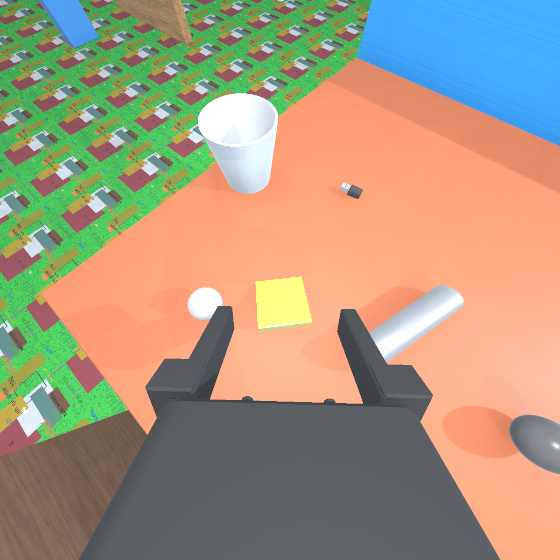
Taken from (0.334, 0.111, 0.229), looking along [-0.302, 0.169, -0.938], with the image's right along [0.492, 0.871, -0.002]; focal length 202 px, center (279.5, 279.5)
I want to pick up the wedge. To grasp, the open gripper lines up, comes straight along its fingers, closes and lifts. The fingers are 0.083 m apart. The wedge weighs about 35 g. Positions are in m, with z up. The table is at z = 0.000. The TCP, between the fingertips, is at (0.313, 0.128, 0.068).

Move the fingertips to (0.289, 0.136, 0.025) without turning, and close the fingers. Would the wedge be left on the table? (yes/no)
yes

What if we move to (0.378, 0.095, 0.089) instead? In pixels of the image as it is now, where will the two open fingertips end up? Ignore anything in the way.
(222, 439) and (367, 443)

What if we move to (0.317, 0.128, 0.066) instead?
(236, 322) and (340, 324)

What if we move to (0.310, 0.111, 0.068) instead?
(212, 325) and (318, 328)

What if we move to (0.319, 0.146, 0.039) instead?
(261, 319) and (350, 321)
